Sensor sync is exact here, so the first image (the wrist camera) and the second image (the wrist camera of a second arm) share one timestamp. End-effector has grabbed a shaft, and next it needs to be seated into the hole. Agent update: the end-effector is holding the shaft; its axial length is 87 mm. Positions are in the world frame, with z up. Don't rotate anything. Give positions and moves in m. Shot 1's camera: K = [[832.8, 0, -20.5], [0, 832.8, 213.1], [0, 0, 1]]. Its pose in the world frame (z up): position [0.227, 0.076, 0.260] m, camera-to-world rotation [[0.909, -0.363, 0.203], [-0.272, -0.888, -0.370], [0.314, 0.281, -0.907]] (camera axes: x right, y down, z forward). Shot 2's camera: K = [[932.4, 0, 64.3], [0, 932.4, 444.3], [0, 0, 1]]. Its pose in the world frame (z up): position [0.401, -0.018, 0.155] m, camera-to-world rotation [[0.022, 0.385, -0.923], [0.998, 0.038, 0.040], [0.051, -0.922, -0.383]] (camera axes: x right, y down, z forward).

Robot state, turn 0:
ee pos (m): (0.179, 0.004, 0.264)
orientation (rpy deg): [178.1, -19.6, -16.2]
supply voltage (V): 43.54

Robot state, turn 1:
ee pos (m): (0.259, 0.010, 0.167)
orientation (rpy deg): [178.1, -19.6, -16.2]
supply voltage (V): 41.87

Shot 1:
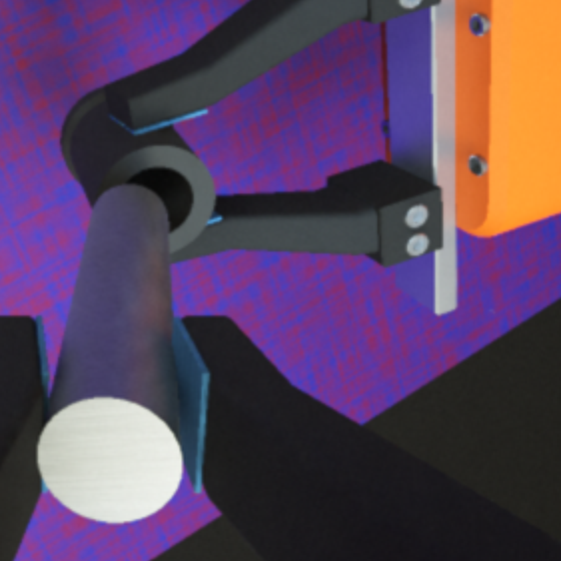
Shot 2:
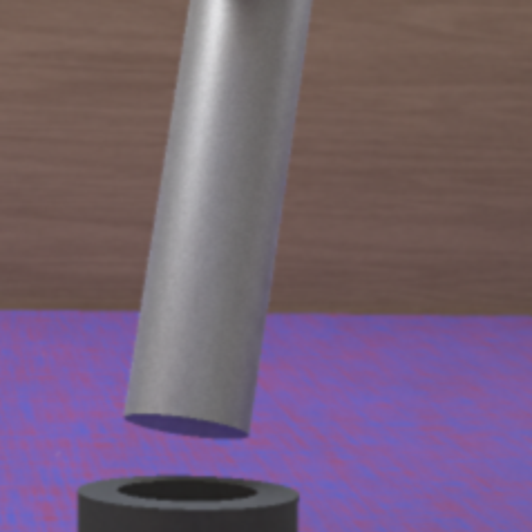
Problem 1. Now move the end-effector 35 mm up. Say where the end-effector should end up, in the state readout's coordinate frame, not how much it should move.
(0.259, 0.010, 0.202)
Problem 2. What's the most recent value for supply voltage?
41.87 V
